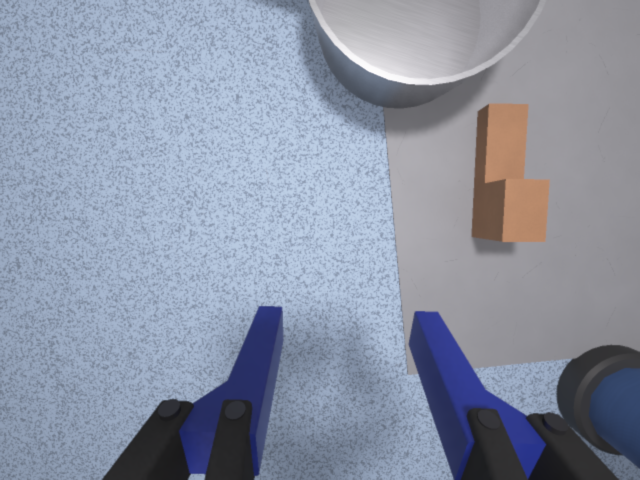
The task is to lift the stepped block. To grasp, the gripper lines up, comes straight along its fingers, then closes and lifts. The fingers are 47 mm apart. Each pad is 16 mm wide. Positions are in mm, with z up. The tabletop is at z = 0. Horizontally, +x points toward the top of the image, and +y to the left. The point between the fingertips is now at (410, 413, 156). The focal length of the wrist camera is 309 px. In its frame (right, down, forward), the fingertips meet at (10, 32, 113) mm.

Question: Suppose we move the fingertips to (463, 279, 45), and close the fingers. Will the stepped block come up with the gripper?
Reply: Yes.
